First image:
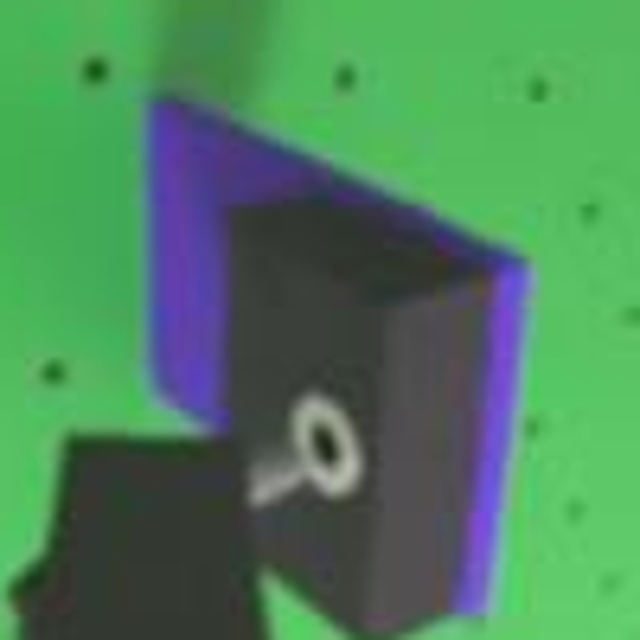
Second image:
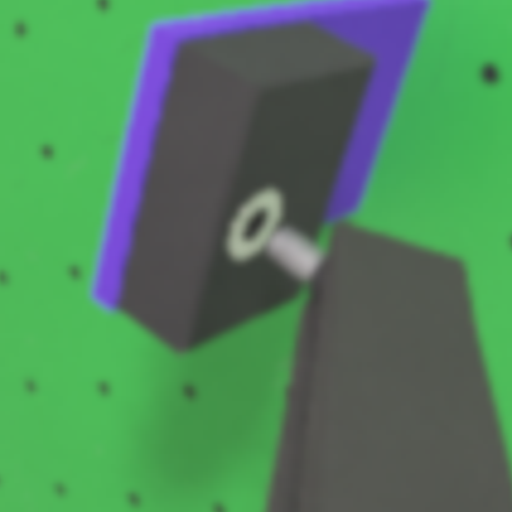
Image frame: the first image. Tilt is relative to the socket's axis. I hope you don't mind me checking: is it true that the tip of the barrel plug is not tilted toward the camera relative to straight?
Yes
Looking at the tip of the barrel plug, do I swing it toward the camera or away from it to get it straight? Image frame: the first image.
Toward
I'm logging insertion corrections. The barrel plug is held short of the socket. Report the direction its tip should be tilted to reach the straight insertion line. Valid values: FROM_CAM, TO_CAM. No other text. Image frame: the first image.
TO_CAM
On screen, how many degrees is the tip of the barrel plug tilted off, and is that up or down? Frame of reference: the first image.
6.7°, up
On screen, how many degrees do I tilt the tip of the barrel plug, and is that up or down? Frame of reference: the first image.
6.7°, down
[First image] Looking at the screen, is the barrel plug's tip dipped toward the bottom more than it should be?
No
